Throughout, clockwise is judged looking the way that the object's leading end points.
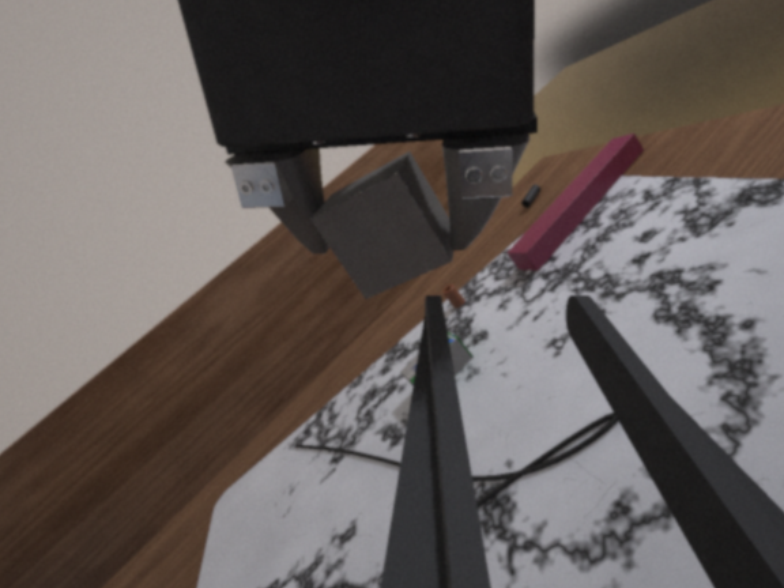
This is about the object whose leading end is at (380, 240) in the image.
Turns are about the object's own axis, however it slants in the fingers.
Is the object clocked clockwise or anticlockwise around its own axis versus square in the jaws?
clockwise
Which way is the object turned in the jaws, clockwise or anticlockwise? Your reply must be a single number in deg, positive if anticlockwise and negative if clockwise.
-25
